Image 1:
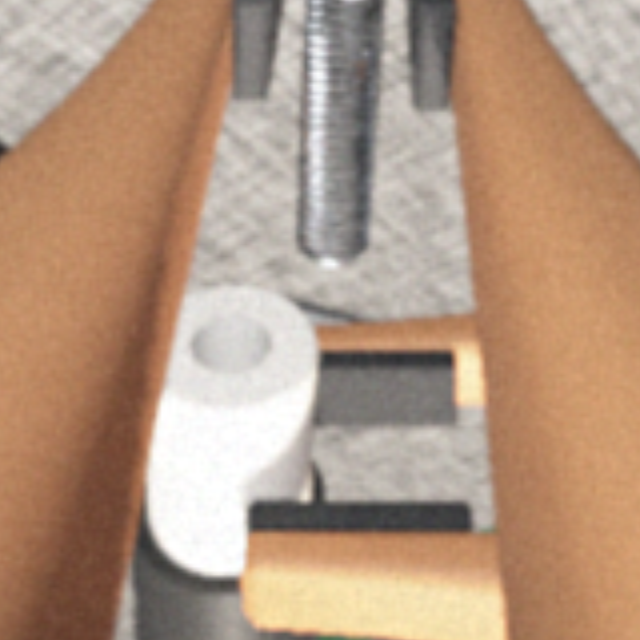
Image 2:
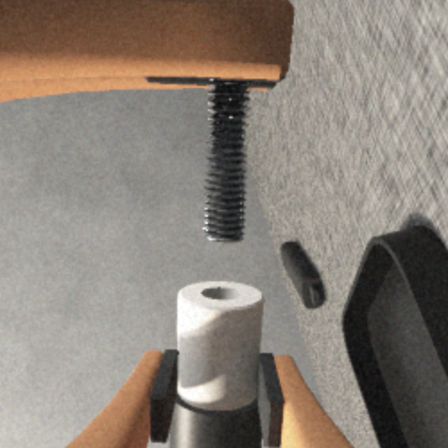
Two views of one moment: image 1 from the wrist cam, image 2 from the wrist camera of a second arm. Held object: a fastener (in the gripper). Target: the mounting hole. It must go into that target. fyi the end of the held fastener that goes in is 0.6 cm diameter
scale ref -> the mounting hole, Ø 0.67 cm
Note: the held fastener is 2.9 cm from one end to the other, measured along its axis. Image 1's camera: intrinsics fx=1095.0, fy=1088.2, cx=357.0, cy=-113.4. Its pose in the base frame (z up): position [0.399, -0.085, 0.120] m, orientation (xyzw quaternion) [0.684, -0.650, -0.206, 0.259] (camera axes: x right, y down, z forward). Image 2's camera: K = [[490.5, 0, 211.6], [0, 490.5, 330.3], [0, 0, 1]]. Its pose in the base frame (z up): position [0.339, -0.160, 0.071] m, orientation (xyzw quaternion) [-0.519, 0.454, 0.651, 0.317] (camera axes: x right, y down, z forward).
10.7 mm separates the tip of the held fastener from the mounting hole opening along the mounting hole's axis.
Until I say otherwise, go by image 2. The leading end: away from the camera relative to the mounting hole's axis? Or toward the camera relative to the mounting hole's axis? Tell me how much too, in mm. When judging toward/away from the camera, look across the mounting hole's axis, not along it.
toward, 8 mm
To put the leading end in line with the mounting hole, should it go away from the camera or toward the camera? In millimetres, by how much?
away, 8 mm
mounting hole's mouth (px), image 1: (231, 343)
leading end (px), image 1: (332, 242)
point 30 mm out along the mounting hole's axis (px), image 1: (235, 24)
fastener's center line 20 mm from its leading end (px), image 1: (344, 20)
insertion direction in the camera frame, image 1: [-0.05, 0.93, 0.37]
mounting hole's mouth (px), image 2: (221, 293)
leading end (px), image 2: (223, 238)
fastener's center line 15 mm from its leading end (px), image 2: (228, 123)
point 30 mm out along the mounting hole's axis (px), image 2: (228, 91)
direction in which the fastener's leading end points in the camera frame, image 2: [-0.03, 0.92, 0.38]
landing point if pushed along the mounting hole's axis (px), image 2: (220, 309)
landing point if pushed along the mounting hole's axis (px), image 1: (327, 347)
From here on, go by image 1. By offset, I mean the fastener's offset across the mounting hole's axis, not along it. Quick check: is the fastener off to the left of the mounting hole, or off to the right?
It's off to the right.
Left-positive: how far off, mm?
-8 mm
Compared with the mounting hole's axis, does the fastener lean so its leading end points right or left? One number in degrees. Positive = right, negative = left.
0
